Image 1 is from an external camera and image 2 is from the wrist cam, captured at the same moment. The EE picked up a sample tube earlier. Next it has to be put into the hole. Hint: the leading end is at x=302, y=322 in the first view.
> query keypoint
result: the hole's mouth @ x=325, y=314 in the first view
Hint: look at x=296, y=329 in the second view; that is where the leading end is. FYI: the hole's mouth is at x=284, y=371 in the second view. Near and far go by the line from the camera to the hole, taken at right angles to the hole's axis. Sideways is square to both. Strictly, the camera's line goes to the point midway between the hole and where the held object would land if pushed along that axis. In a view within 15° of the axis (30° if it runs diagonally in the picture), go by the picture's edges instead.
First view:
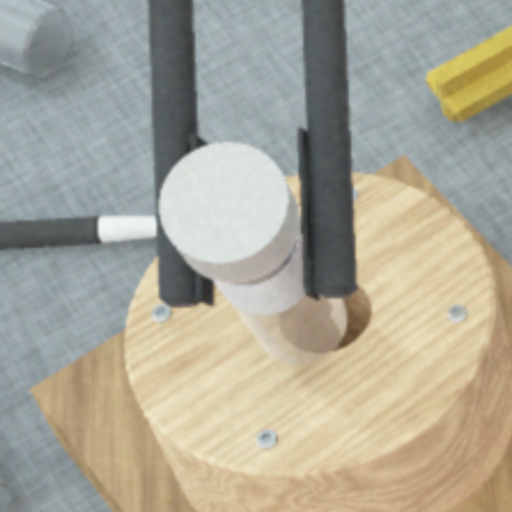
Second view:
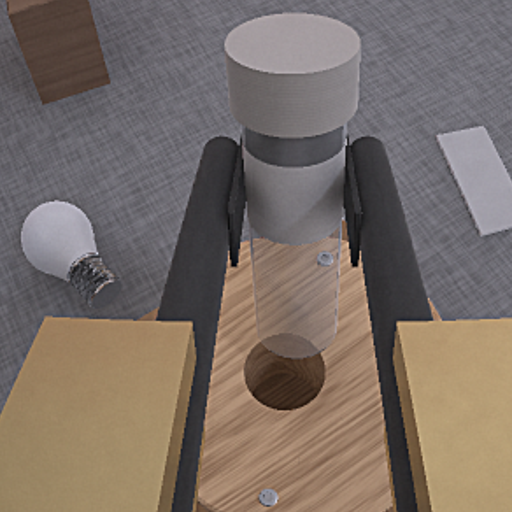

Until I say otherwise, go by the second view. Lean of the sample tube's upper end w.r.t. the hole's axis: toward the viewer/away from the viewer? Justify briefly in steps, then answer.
If it were straight, the sample tube would be seen about 21° from end-on
It's seen about 39° from end-on
Its upper end leans 39 - 21 = 18° away from the viewer, so its leading end points toward the viewer
Answer: Away

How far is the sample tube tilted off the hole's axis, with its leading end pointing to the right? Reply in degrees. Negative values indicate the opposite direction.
2

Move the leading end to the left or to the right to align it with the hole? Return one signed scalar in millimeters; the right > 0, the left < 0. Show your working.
Leading end at x=296, y=329, hole at x=284, y=371
Gap along the axis ≈ 8.6 mm
Pushed straight in, it lands at x=295, y=341
Its miss has a component of 10.0 px to the right
Scale that way ≈ 4.1 px/mm
Offset = 10.0 / 4.1 = 2.4 mm
Answer: -2.4

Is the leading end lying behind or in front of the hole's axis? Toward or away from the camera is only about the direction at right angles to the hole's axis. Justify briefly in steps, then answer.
The second view: leading end at x=296, y=329, hole at x=284, y=371
The first view: leading end at x=302, y=322, hole at x=325, y=314
Let g be the gap along the axis, d the offset away from the second view's camera, and s the offset to the right in the second view
s ≈ 2.4 mm
In the second view it looks 10.1 mm out along the axis: 0.31 g + 0.95 d - 0.02 s = 10.1
In the first view it looks 0.0 mm out along the axis: 0.6 g - 0.75 d + 0.28 s = 0.0
Solving: g = 8.7 mm, d = 7.8 mm
Answer: Behind
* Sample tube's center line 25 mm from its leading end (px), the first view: x=278, y=286
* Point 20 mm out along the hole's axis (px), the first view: x=305, y=259
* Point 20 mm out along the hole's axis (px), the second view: x=285, y=343
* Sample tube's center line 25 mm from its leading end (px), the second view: x=295, y=253
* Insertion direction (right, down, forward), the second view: [-0.02, 0.57, 0.82]
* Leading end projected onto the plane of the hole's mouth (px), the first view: x=310, y=345
